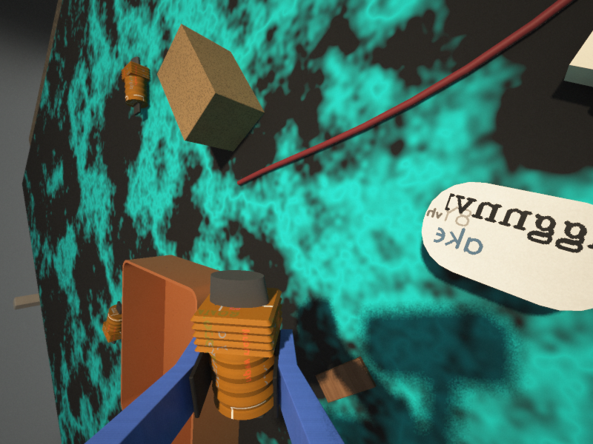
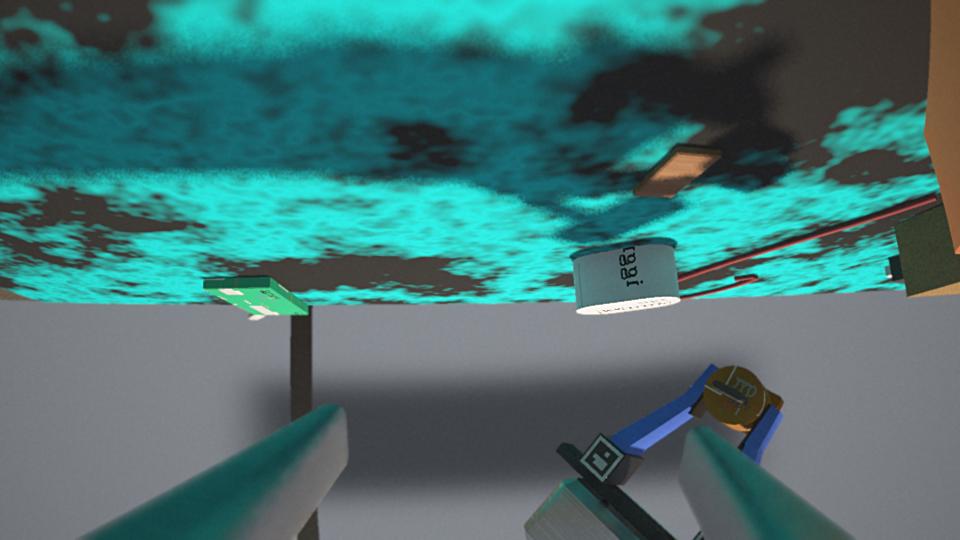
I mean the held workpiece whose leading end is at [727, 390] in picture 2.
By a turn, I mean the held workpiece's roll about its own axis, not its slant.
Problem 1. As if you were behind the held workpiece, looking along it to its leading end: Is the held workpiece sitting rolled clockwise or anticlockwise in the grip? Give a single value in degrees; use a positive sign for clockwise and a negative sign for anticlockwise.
7
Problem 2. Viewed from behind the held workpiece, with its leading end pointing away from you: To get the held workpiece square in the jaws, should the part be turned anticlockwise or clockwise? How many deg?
7° anticlockwise
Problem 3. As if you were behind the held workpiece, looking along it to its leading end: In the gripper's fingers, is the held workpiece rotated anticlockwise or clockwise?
clockwise
